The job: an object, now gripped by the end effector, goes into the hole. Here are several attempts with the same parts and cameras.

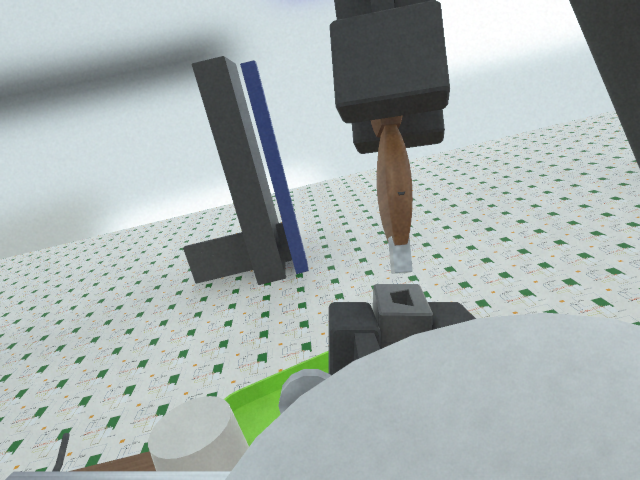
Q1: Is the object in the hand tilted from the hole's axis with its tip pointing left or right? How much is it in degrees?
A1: 8 deg right

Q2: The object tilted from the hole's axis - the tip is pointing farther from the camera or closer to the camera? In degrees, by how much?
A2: 25 deg closer

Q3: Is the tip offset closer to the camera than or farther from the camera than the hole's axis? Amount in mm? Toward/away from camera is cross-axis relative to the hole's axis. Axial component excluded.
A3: 1 mm closer

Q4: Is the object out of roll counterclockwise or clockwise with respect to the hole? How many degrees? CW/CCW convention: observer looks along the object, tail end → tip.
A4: 3 deg counterclockwise
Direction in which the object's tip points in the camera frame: [0.07, 0.99, -0.12]

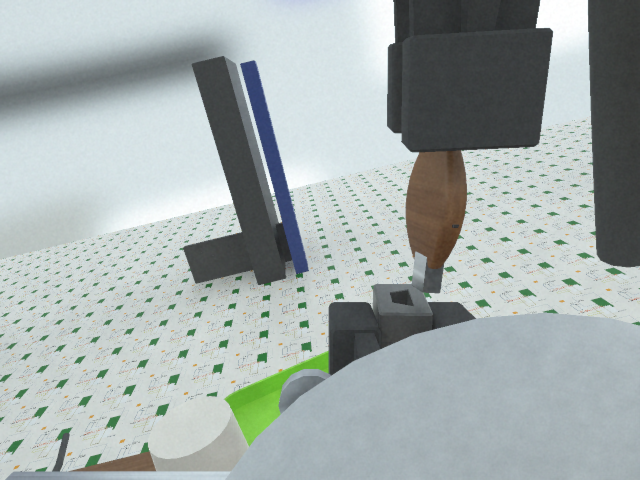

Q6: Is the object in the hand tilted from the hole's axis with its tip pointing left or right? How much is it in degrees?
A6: 2 deg left

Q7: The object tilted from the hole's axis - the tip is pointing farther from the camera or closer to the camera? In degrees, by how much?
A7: 4 deg closer

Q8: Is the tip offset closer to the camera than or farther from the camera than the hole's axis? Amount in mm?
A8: 0 mm

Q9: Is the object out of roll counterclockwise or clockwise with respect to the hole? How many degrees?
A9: 22 deg counterclockwise
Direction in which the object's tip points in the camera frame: [-0.05, 0.96, 0.27]

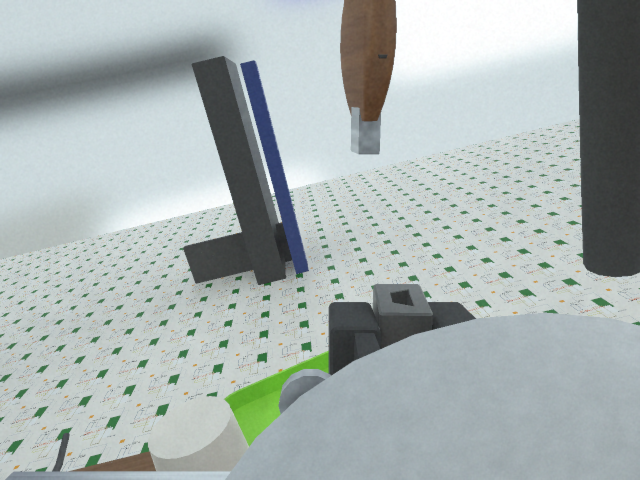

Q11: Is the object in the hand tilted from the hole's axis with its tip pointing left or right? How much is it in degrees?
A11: 0 deg

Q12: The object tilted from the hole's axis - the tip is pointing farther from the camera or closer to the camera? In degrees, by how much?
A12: 0 deg

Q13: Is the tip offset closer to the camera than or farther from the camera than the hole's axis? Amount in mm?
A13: 8 mm closer

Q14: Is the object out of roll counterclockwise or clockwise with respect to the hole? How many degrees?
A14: 16 deg counterclockwise
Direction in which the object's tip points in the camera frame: [0.00, 0.95, 0.32]

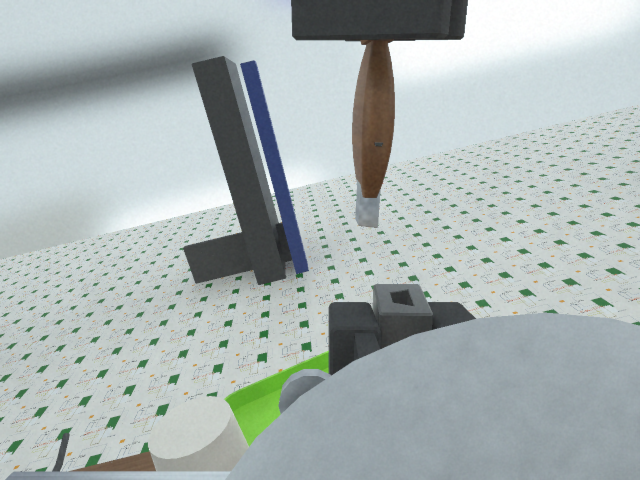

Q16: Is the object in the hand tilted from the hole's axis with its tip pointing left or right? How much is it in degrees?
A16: 2 deg left

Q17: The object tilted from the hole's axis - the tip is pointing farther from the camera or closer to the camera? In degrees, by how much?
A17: 0 deg

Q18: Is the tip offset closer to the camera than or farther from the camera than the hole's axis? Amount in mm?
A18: 8 mm closer

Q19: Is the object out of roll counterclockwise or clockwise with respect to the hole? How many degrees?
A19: 5 deg counterclockwise
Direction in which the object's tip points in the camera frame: [-0.03, 0.95, 0.32]
